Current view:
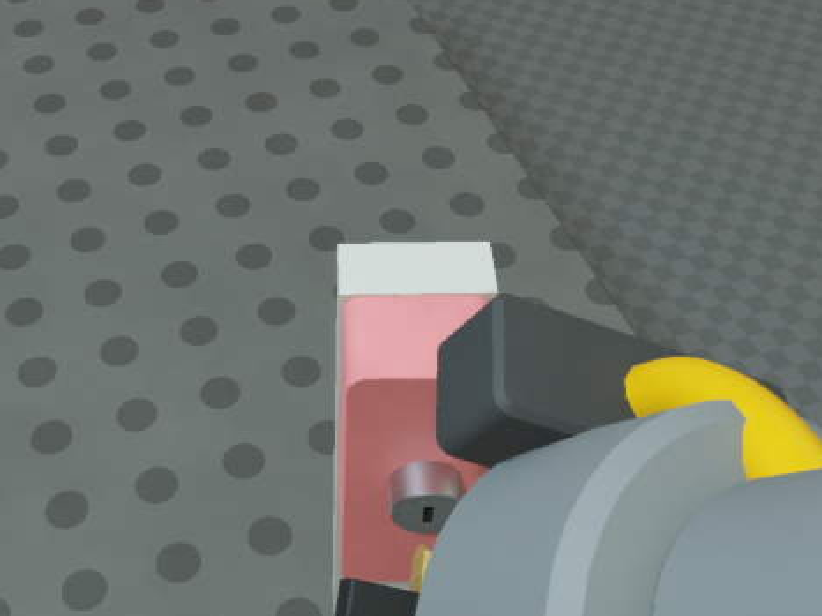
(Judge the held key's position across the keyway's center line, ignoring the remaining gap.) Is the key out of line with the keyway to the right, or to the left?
left
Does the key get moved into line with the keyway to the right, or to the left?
right
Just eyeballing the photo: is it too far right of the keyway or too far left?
It's too far left.
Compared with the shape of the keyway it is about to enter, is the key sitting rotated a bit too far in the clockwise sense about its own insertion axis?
Yes
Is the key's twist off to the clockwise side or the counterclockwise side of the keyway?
clockwise
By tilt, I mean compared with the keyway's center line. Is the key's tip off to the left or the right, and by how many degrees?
The right, 10°
